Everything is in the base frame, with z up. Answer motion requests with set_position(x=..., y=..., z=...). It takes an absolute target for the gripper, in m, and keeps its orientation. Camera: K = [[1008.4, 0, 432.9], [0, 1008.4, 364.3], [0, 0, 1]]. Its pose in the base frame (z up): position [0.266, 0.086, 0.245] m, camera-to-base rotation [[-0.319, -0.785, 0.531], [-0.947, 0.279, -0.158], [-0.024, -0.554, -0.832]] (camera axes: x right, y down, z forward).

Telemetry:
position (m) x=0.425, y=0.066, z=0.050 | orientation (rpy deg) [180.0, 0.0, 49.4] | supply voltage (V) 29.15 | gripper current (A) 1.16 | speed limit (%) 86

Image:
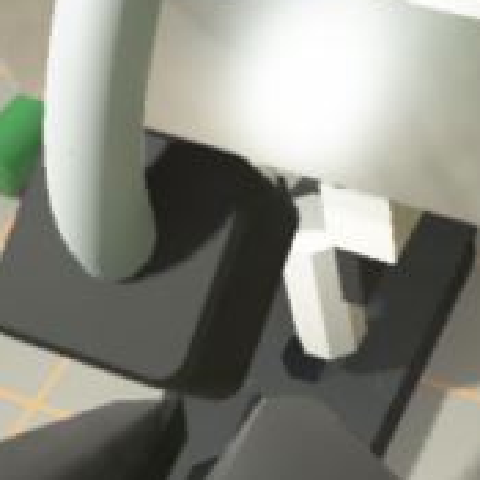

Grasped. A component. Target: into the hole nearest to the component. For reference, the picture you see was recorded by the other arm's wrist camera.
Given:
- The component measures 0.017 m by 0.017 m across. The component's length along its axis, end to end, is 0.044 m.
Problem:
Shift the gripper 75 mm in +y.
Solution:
set_position(x=0.425, y=0.141, z=0.050)
